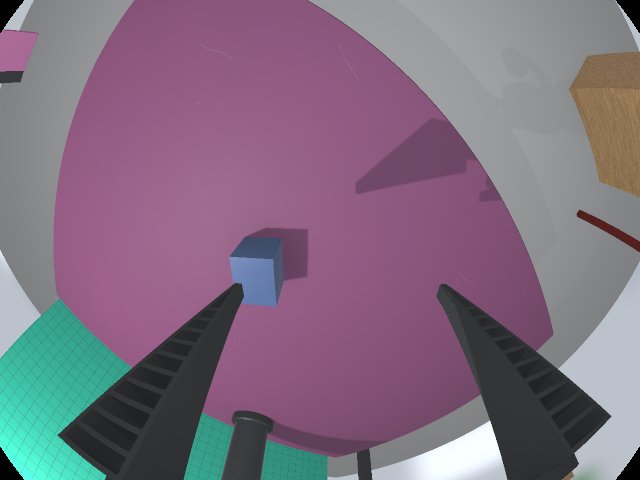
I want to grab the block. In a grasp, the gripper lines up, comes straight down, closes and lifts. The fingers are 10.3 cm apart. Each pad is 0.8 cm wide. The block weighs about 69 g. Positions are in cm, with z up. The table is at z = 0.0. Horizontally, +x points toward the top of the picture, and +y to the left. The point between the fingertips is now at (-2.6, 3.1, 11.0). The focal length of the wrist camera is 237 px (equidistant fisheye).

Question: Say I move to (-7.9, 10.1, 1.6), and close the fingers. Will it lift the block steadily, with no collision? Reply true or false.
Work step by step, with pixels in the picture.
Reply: Open fingertips: (214, 276) and (315, 280)
Their height above the table: 1.6 cm
Way in: clear.
The fingers overlap it by 2.7 cm from their tips.
Width at the pads: 3.7 cm
Once gripped, the pads press on it head-on.
Weight: about 69 g
Center of mass: (259, 270), 1.3 cm horizontally from the middle of where it's gripped
The pads can hold that.
Answer: true

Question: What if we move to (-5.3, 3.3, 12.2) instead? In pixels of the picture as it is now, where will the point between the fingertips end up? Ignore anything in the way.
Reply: (338, 347)

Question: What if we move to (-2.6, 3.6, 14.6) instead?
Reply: (335, 348)

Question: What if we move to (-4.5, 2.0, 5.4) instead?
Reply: (352, 269)

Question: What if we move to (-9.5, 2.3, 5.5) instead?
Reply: (344, 321)

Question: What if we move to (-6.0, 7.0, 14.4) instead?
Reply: (262, 385)

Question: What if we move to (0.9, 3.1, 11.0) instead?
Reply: (347, 227)

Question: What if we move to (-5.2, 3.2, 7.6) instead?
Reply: (337, 295)

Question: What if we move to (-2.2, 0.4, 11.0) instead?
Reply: (396, 286)
